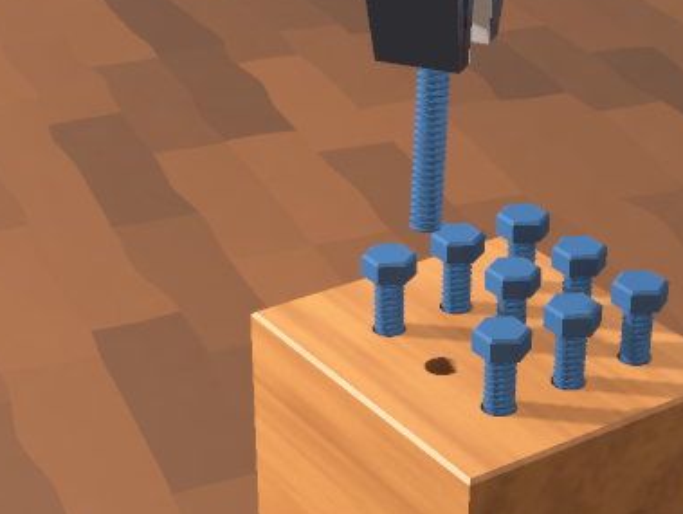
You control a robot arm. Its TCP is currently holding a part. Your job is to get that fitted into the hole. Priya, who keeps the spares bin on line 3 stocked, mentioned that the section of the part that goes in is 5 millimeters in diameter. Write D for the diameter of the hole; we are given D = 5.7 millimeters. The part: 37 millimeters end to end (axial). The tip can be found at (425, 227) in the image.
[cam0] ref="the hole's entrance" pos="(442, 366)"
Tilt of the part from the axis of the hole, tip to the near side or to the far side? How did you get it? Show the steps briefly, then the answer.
Tip at (425, 227)
20 mm back along its center line: (432, 97)
If it were straight, that would be at (427, 101)
The difference has a component of 4.1 px to the far side
At about 2.59 px/mm, that's 4.1 / 2.59 = 1.6 mm
Its rear end leans asin(1.6 / 20) = 5° that way, so its tip points to the near side
Final answer: near side
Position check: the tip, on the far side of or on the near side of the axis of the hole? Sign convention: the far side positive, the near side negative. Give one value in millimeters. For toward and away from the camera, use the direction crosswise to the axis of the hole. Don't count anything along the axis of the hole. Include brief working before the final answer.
Tip at (425, 227), hole at (442, 366)
Gap along the axis ≈ 25.1 mm
Pushed straight in, it lands at (423, 372)
Its miss has a component of 6.4 px to the near side
Scale that way ≈ 3.22 px/mm
Offset = 6.4 / 3.22 = 2.0 mm
Final answer: -2.0
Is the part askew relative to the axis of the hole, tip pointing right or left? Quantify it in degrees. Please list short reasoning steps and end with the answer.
Tip at (425, 227)
20 mm back along its center line: (432, 97)
If it were straight, that would be at (427, 101)
The difference has a component of 5.1 px right
At about 6.95 px/mm, that's 5.1 / 6.95 = 0.7 mm
Its rear end leans asin(0.7 / 20) = 2° that way, so its tip points left
Final answer: left, 2°
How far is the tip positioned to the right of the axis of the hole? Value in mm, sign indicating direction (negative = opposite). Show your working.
Tip at (425, 227), hole at (442, 366)
Gap along the axis ≈ 25.1 mm
Pushed straight in, it lands at (423, 372)
Its miss has a component of 18.6 px left
Scale that way ≈ 6.38 px/mm
Offset = 18.6 / 6.38 = 2.9 mm
Final answer: -2.9
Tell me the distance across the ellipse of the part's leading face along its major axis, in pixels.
32 px
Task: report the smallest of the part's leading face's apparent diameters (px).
12 px
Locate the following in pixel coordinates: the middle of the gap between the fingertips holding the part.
(437, 47)
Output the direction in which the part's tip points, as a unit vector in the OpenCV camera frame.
[-0.05, 0.90, 0.43]
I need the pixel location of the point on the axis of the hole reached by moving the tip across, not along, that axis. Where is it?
(445, 221)
